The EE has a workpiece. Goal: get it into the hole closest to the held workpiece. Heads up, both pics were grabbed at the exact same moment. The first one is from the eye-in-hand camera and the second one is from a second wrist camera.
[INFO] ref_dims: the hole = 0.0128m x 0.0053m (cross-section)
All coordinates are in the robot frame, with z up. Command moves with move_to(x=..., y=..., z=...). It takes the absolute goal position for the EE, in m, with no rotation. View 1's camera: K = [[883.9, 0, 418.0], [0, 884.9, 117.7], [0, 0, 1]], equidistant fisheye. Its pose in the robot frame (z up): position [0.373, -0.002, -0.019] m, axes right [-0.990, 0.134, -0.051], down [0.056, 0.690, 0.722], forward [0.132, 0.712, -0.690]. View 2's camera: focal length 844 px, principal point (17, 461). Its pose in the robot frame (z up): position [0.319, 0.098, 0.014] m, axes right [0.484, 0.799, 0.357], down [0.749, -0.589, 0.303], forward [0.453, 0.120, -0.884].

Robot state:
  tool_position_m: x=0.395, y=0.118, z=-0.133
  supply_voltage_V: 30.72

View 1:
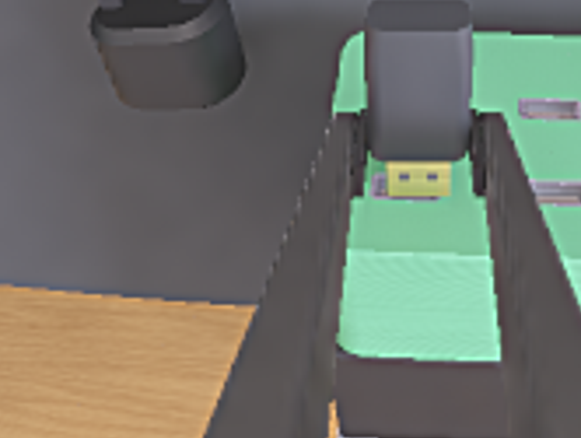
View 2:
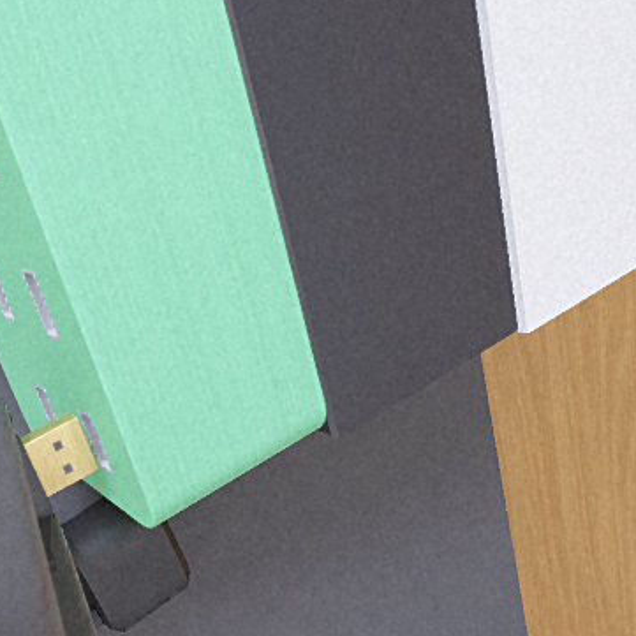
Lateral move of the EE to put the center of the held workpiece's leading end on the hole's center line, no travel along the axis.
move_to(x=0.398, y=0.118, z=-0.135)
